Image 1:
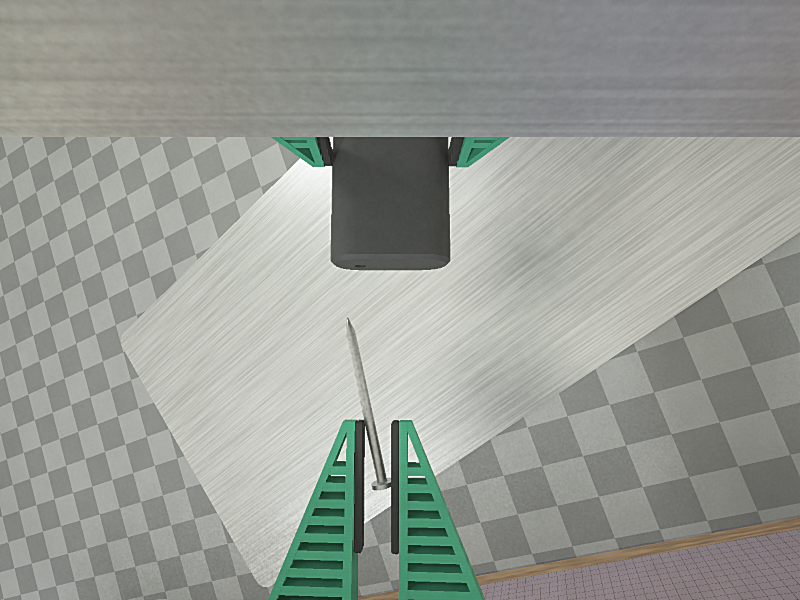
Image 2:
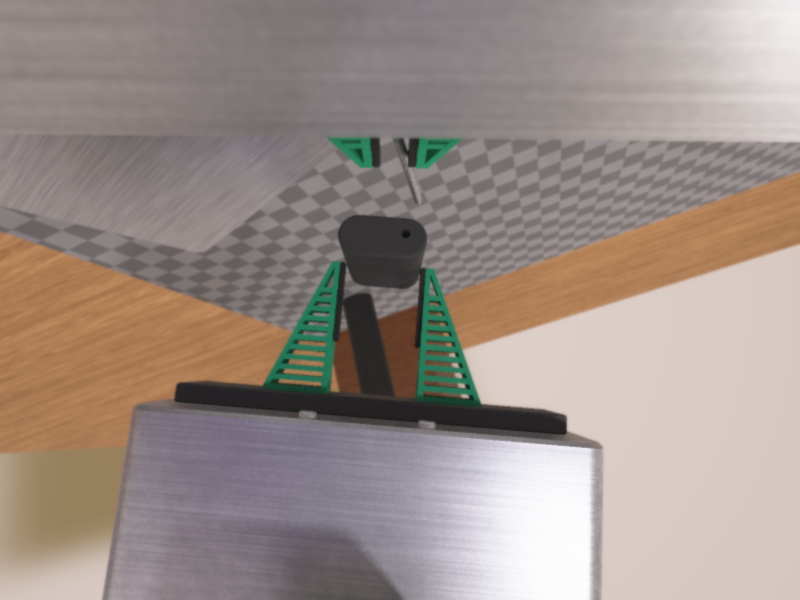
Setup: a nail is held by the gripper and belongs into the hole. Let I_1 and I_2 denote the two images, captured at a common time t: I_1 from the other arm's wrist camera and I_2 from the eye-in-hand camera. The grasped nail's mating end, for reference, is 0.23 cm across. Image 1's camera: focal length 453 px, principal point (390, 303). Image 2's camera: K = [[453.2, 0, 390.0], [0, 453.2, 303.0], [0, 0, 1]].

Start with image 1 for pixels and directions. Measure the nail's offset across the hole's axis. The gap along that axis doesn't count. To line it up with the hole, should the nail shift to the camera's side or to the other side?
the camera's side

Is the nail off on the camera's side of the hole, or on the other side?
the other side

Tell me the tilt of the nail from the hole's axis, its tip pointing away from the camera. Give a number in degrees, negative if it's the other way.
-2

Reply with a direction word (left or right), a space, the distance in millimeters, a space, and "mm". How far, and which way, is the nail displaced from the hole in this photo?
left 3 mm

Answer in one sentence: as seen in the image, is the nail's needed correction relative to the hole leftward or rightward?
Its needed correction is rightward.

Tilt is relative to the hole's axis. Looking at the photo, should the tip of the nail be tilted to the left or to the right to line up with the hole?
To the right.

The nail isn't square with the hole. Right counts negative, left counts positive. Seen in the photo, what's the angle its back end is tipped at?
-13°

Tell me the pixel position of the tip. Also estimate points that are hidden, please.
(347, 317)

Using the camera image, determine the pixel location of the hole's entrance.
(360, 266)

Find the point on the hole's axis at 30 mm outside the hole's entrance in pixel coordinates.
(358, 403)

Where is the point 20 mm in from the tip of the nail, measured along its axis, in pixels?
(365, 404)

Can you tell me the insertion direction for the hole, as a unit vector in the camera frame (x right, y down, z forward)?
[0.00, -0.99, 0.14]

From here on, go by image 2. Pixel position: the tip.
(419, 205)

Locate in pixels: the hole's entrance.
(405, 233)

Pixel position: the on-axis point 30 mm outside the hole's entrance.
(409, 187)

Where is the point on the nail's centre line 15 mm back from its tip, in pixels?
(410, 175)

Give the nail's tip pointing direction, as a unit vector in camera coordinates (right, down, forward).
[0.21, 0.27, 0.94]

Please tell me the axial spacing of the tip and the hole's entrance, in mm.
11

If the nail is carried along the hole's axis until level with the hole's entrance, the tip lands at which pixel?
(417, 220)

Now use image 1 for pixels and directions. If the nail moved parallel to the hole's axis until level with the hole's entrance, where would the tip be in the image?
(347, 270)

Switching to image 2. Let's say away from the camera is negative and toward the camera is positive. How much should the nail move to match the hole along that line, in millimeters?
+5 mm

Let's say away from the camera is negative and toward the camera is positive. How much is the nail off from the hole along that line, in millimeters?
-5 mm
